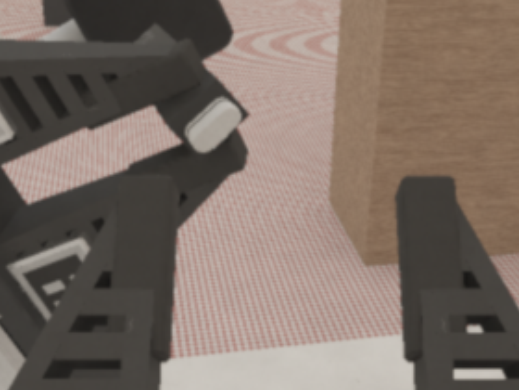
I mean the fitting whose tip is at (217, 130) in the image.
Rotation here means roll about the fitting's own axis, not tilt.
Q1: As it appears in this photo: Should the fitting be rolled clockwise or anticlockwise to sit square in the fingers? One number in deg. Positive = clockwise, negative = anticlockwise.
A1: 14
